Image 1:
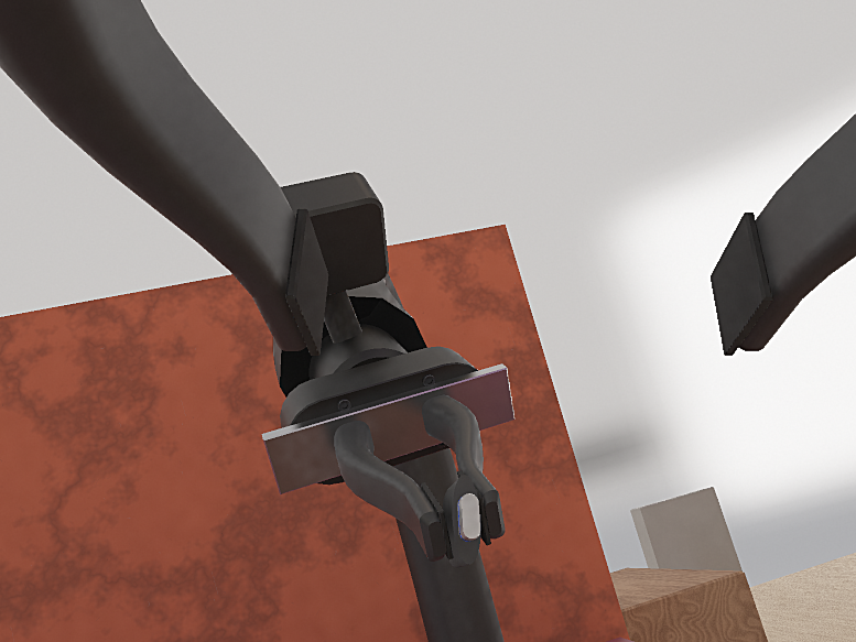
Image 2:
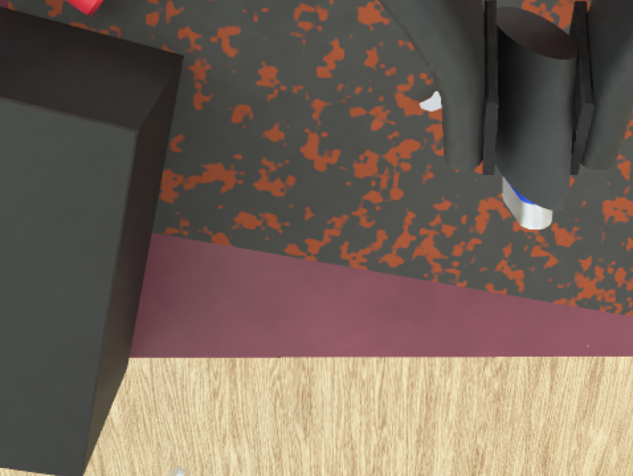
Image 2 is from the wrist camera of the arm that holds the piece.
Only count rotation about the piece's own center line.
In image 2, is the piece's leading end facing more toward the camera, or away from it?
Away
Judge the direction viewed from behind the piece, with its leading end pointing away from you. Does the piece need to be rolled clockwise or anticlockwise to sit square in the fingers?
Clockwise
